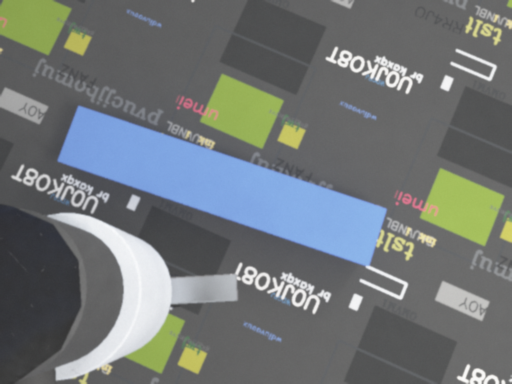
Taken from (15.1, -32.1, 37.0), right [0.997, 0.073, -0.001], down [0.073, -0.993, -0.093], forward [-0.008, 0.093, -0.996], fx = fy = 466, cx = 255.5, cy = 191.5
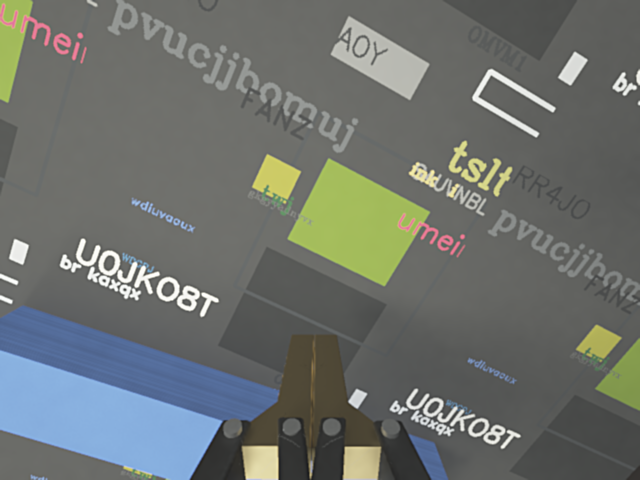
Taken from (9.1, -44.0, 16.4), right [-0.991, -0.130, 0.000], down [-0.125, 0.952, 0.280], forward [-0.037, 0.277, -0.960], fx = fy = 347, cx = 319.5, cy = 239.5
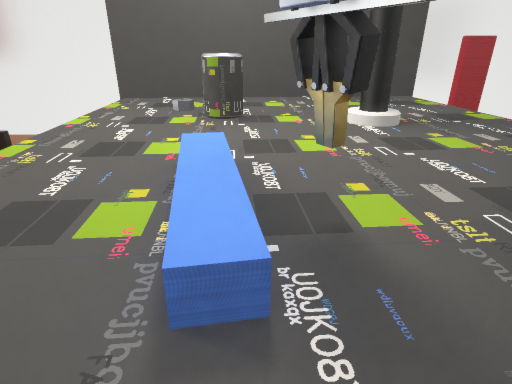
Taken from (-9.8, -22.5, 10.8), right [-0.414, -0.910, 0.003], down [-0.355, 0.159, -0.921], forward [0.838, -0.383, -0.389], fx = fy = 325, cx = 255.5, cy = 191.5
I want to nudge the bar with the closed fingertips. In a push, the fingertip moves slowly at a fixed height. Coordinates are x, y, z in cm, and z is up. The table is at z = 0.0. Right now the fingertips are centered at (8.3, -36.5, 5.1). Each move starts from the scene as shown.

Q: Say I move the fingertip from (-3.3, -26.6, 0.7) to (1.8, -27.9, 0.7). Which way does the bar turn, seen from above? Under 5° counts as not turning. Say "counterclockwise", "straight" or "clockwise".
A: straight

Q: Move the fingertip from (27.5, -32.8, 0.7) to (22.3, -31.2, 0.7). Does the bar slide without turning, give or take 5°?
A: Yes

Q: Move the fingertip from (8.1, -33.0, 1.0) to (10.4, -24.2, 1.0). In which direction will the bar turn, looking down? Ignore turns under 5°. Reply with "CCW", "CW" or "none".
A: CW

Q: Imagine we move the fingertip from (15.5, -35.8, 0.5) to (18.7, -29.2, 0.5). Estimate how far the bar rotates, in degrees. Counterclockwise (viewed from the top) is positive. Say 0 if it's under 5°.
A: 20

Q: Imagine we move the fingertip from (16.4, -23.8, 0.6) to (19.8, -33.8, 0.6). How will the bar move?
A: It slides, and turns clockwise by about 25° (seen from above).

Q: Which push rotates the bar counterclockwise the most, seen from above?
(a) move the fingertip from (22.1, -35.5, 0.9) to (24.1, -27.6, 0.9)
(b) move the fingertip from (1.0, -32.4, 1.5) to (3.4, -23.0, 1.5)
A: (a)

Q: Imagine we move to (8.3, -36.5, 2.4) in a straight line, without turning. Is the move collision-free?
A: Yes.

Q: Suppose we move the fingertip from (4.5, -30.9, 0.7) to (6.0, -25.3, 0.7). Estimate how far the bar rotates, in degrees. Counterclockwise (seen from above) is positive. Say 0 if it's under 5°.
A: -22

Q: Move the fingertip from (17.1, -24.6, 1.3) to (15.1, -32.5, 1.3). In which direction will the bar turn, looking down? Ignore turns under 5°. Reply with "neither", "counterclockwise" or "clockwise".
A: clockwise
